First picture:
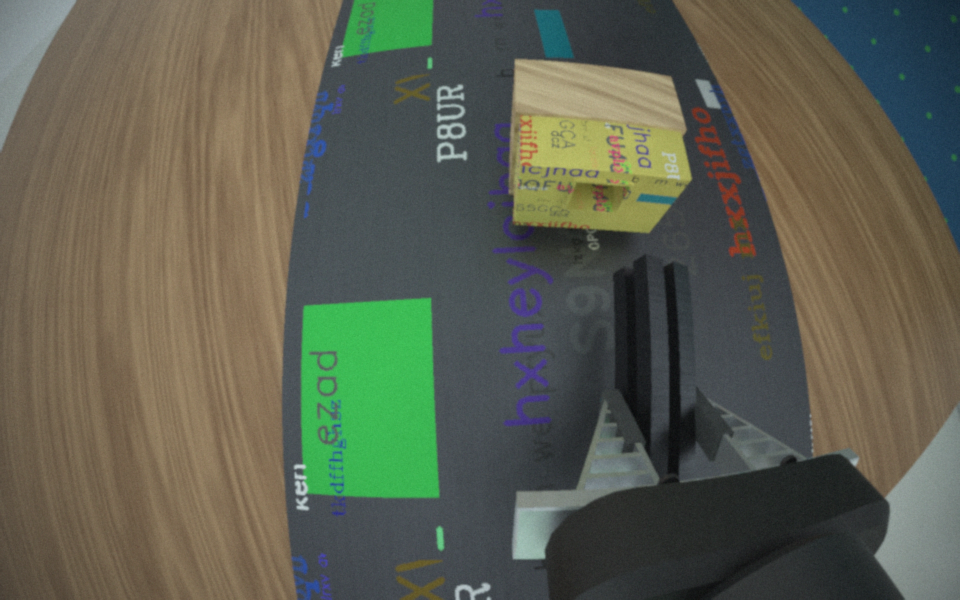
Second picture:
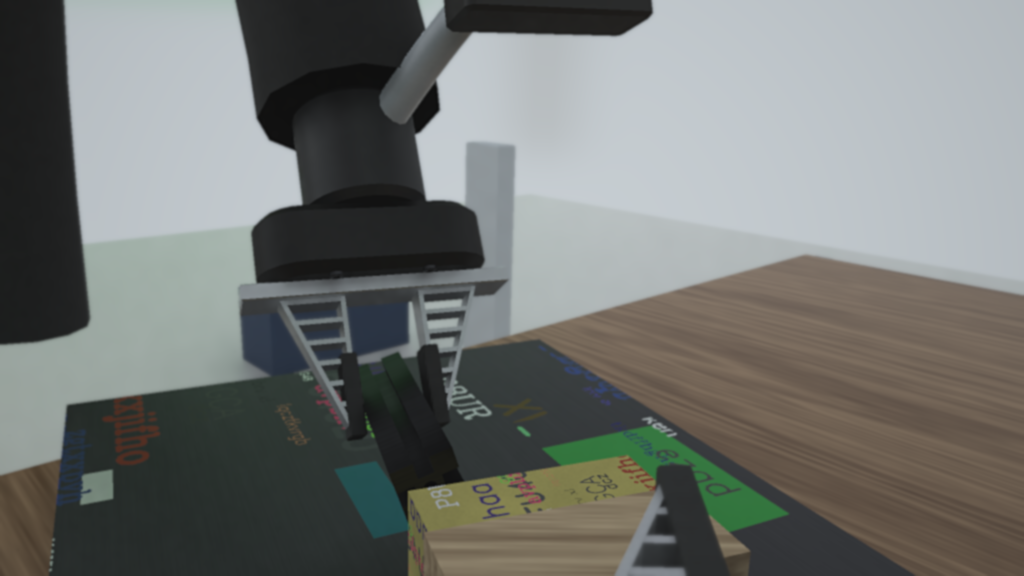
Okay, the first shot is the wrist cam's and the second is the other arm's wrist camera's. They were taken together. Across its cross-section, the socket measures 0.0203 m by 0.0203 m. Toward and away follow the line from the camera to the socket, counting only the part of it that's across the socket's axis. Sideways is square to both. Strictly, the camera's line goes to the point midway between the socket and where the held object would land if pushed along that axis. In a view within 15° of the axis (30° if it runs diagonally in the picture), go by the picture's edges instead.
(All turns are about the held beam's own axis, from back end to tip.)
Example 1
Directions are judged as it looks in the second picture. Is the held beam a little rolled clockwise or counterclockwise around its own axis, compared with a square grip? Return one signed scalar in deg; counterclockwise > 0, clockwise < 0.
18
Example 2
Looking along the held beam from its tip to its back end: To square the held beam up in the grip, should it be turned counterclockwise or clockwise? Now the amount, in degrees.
Clockwise, 18°
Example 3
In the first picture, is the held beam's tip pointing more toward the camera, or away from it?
Away
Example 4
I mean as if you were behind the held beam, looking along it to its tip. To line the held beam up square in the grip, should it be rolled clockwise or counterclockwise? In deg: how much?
Counterclockwise, 18°
